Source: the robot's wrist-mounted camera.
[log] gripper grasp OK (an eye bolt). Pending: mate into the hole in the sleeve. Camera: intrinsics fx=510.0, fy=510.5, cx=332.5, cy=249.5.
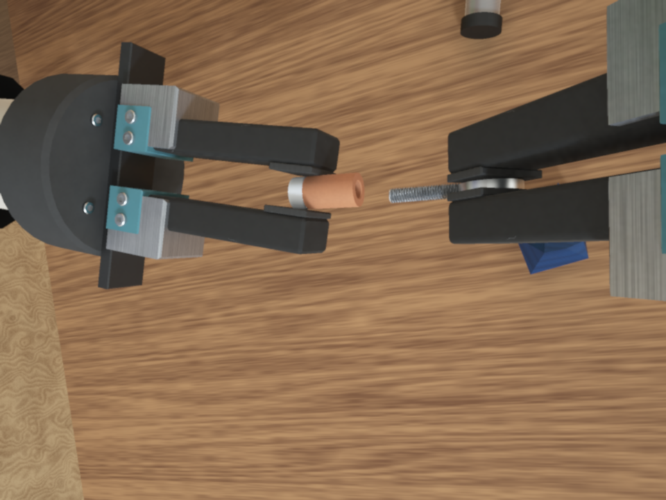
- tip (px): (390, 195)
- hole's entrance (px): (358, 189)
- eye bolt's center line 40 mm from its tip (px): (520, 185)
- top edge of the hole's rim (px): (358, 181)
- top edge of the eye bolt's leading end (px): (390, 188)
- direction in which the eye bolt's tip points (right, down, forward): [-0.92, 0.03, 0.40]
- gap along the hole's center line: 11.5 mm
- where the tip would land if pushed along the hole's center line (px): (357, 197)
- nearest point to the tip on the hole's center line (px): (391, 187)
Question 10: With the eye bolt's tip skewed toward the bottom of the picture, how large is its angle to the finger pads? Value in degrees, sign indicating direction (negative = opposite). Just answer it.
1
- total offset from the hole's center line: 2.9 mm
